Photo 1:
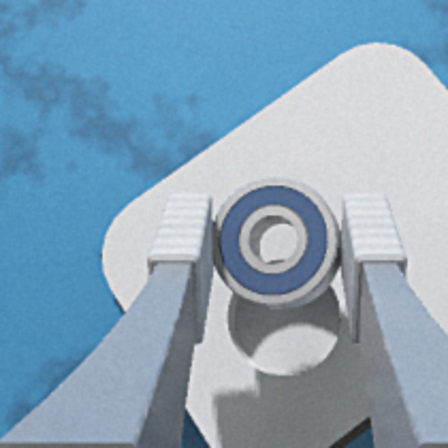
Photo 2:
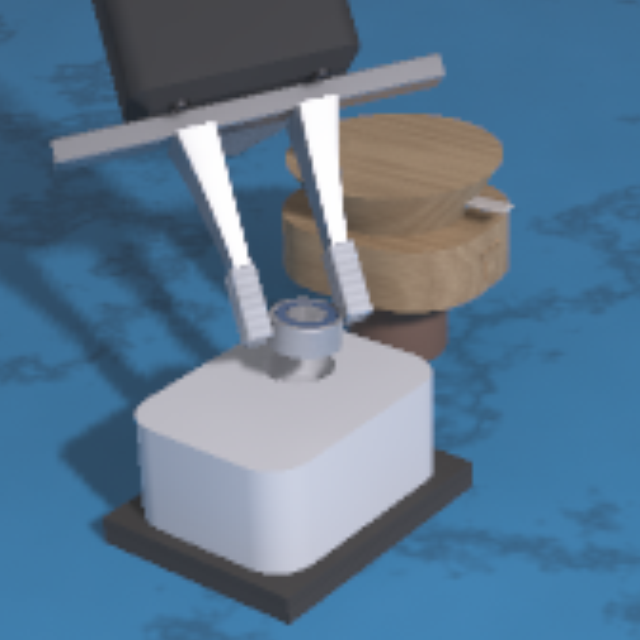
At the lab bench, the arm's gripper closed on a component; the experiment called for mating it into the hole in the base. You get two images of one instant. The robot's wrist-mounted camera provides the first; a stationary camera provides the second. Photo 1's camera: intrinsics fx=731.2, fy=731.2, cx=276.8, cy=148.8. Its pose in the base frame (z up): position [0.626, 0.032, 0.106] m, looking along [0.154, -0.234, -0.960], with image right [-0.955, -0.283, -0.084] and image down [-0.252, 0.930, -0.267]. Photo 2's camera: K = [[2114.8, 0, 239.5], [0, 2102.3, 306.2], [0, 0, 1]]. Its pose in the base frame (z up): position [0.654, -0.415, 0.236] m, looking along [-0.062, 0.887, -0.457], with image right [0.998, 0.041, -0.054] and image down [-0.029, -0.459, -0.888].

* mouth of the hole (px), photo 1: (283, 316)
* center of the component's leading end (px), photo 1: (282, 246)
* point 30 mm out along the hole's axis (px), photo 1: (264, 303)
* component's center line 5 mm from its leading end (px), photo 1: (276, 242)
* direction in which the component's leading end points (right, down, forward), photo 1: [0.18, 0.26, 0.95]
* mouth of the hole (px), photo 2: (299, 365)
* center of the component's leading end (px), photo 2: (304, 342)
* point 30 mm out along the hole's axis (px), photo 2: (293, 253)
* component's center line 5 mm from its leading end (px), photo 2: (305, 323)
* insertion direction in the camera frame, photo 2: [0.05, 0.89, 0.46]
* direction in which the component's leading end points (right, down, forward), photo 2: [-0.04, 0.90, 0.43]
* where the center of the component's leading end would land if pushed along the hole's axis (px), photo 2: (306, 383)
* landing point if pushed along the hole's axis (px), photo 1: (287, 256)
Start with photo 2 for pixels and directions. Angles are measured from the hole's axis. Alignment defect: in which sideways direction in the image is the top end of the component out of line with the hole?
Right
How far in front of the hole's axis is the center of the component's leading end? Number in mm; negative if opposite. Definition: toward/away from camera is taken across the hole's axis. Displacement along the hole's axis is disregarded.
9.1
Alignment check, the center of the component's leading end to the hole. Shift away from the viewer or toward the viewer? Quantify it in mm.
9.1 mm away
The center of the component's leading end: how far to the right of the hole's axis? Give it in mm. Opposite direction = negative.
1.6
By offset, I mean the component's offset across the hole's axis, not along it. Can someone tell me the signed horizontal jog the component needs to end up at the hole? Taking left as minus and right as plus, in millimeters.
-1.6 mm
